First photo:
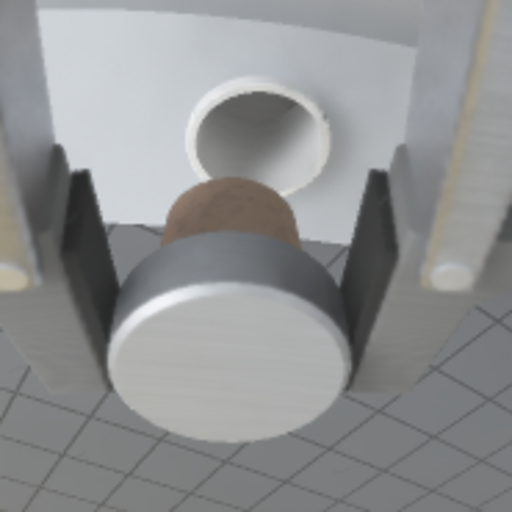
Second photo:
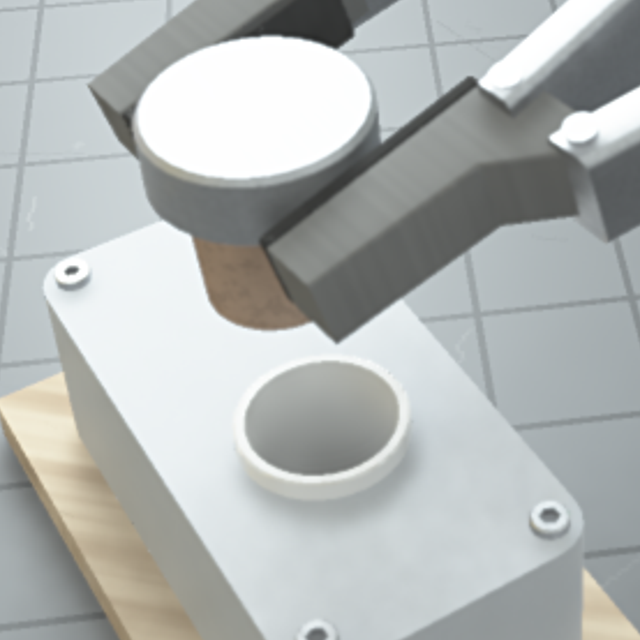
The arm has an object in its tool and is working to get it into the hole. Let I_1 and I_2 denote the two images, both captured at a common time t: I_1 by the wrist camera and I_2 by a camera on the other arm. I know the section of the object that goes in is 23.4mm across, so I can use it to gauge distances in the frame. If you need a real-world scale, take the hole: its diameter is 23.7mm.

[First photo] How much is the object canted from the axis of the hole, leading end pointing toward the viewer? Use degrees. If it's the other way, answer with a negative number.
0
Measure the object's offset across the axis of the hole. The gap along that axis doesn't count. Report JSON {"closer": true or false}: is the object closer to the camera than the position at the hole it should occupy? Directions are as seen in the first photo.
{"closer": false}
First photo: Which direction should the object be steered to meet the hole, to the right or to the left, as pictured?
It should be steered to the right.
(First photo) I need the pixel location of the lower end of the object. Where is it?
[230, 229]
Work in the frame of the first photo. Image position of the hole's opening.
[258, 145]
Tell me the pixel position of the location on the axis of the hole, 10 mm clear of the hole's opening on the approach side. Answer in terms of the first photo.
[260, 173]
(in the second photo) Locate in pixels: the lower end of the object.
[279, 279]
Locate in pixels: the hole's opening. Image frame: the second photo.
[321, 416]
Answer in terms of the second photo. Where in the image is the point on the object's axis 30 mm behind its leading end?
[256, 115]
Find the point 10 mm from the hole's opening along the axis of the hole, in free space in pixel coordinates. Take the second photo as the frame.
[316, 369]
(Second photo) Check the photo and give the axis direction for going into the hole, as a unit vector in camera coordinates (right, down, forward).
[0.01, 0.80, 0.61]
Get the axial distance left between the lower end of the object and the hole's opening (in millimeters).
25 mm
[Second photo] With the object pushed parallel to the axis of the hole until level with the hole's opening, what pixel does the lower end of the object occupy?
[295, 401]
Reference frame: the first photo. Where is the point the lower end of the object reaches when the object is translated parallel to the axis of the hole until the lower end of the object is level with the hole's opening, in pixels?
[230, 151]
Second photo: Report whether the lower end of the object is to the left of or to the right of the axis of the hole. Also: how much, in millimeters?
Left, 4 mm
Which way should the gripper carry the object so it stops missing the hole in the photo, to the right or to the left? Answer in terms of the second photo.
It should carry it to the right.
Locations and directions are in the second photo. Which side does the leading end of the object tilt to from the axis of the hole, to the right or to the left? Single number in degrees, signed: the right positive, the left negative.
0
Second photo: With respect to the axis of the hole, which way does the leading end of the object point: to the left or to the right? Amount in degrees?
0°
